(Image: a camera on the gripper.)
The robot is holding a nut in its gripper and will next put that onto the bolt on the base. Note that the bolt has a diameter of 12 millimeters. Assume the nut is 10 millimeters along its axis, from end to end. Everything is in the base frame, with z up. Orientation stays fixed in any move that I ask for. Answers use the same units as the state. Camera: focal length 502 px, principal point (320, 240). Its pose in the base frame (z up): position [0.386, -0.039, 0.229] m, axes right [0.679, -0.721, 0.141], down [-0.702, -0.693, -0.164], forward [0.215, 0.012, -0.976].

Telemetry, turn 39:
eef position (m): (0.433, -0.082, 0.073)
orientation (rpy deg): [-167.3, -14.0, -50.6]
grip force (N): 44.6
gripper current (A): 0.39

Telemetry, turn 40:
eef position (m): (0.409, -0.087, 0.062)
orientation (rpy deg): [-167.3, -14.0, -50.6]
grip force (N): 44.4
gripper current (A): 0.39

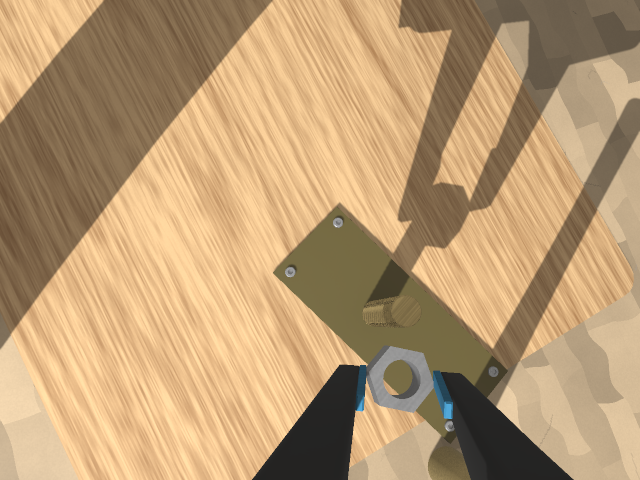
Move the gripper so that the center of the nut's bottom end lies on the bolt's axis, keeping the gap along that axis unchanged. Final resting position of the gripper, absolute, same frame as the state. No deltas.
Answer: (0.430, -0.076, 0.062)
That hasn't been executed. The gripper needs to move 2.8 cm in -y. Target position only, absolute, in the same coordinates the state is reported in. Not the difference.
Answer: (0.409, -0.115, 0.062)
